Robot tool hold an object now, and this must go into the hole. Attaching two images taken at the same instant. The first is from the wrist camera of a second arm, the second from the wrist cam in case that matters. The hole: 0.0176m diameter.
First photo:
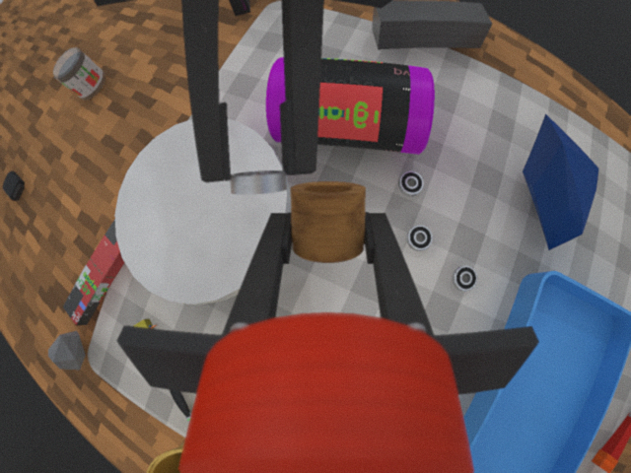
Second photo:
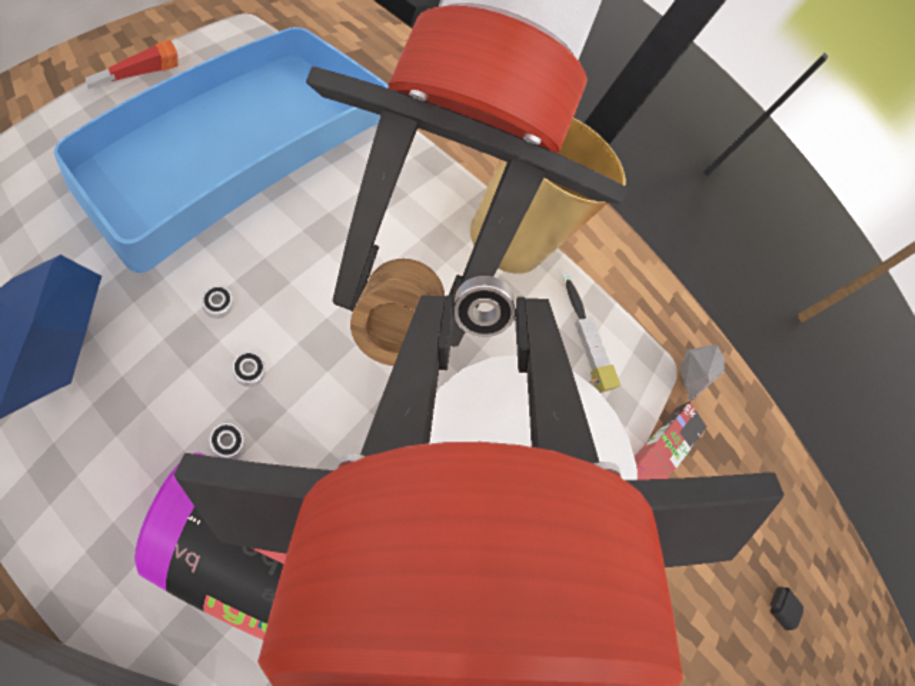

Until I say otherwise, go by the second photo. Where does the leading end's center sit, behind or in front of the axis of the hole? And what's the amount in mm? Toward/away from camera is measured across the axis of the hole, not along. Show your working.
The second photo: leading end at (484, 301), hole at (393, 330)
The first photo: leading end at (258, 190), hole at (328, 187)
Let g be the gap along the axis, d the offset away from the second photo's camera, and s the offset to the right in the second photo
s ≈ 24.4 mm
In the second photo it looks -15.3 mm out along the axis: 0.56 g + 0.82 d - 0.13 s = -15.3
In the first photo it looks -0.6 mm out along the axis: 0.98 g + 0.18 d - 0.03 s = -0.6
Solving: g = 3.3 mm, d = -17.0 mm
Answer: in front, 17.0 mm
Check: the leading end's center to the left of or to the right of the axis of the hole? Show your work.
Leading end at (484, 301), hole at (393, 330)
Gap along the axis ≈ 3.4 mm
Pushed straight in, it lands at (485, 296)
Its miss has a component of 83.6 px to the right
Scale that way ≈ 3.42 px/mm
Offset = 83.6 / 3.42 = 24.4 mm
Answer: right
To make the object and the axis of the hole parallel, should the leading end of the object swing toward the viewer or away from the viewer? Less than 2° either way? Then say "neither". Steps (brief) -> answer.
If it were straight, the object would be seen about 29° from end-on
It's seen about 33° from end-on
Its back end leans 33 - 29 = 4° away from the viewer, so its leading end points toward the viewer
Answer: away
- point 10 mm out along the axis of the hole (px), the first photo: (327, 160)
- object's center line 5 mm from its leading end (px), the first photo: (257, 174)
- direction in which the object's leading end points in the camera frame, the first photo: [0.03, 0.96, 0.26]
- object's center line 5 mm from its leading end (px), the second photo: (484, 311)
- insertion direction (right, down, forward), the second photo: [0.06, -0.55, 0.83]
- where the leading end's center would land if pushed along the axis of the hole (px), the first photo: (259, 201)
